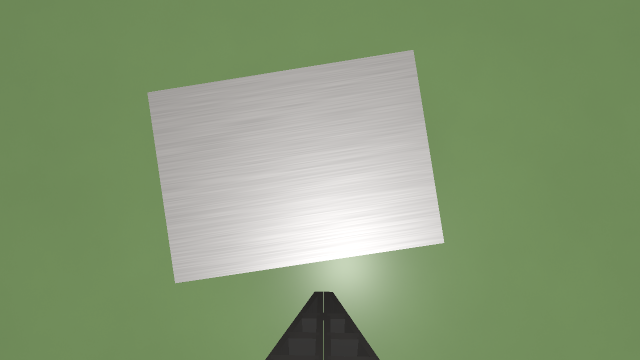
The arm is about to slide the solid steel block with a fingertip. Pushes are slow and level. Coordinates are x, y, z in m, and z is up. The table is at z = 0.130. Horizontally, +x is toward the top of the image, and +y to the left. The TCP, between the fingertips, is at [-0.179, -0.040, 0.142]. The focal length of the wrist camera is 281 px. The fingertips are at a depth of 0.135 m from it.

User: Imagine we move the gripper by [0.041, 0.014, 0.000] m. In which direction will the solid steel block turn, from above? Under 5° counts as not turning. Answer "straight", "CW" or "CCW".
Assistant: CW

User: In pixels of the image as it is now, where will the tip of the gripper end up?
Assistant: [293, 213]

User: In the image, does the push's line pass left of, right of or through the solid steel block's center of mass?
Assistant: Left of it
